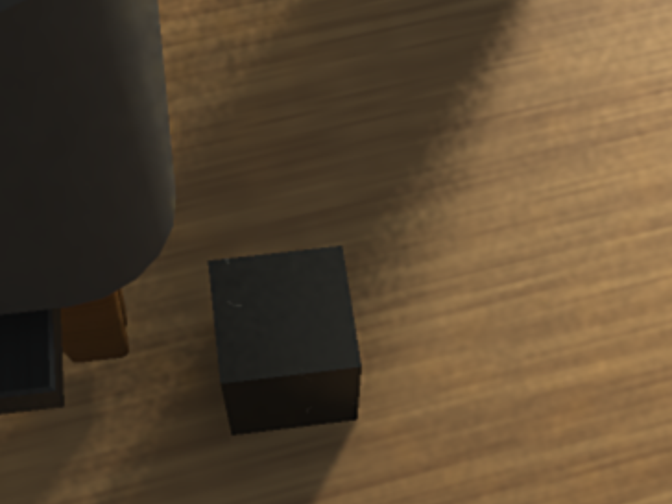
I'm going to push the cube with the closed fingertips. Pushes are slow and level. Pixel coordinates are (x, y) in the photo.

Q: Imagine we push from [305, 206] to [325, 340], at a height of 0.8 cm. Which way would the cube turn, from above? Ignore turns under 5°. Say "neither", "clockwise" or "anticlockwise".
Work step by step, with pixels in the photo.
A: In the photo, it goes mostly down.
The center of mass is at [285, 343]. Projected to the push's height, it's at [286, 354].
The push's line passes right of the center of mass.
Pushing down, right of the center of mass, turns it clockwise.
Answer: clockwise
